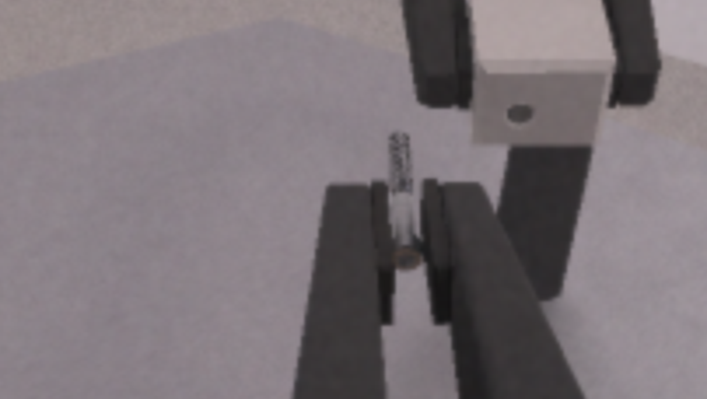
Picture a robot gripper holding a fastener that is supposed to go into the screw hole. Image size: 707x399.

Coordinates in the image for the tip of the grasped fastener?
(399, 137)
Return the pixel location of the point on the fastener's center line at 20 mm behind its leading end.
(404, 237)
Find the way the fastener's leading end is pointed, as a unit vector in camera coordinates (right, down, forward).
[-0.01, -0.69, 0.73]
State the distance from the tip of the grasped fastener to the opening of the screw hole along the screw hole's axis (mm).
4.4 mm
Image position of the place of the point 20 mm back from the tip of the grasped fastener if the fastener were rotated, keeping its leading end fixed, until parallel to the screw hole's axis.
(404, 241)
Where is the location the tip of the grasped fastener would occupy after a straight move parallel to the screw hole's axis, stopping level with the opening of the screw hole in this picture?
(398, 116)
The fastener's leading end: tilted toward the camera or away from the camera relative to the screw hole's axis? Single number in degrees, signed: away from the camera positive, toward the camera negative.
2
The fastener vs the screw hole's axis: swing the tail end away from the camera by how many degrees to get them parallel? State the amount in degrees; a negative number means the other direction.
2
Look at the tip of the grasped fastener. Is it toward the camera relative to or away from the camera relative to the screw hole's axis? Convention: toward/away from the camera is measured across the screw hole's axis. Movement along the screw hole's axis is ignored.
Toward
